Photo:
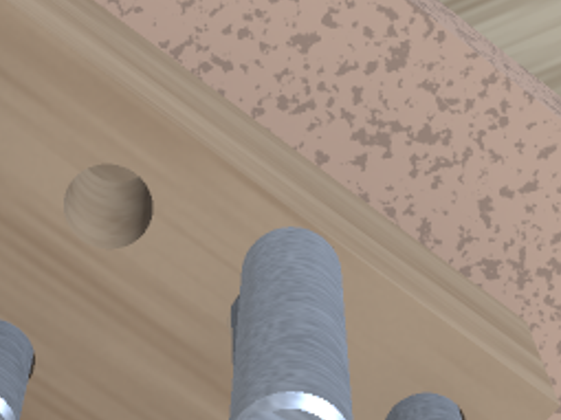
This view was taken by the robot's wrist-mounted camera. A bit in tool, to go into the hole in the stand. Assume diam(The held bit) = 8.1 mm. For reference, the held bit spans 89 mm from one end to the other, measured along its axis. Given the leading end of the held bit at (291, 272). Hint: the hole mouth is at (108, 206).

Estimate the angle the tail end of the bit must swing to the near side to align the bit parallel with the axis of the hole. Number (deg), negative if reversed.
-3.2
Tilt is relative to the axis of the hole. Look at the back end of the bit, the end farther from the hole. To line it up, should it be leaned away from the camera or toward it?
Away
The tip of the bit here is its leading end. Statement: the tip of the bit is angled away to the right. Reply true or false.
true
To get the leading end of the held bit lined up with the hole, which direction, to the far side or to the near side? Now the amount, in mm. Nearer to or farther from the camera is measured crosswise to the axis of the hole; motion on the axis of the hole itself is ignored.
far side, 7 mm
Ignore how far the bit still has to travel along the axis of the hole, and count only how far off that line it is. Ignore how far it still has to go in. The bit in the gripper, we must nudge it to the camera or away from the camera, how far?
Away from the camera, 7 mm.
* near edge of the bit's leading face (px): (293, 233)
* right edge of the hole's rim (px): (153, 208)
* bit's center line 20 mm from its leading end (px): (291, 352)
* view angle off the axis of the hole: 18.4°
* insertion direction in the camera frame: [-0.04, -0.41, 0.91]
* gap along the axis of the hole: 36 mm
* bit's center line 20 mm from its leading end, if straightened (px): (302, 367)
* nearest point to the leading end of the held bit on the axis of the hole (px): (88, 344)
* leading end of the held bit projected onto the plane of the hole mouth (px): (277, 145)
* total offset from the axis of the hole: 18 mm
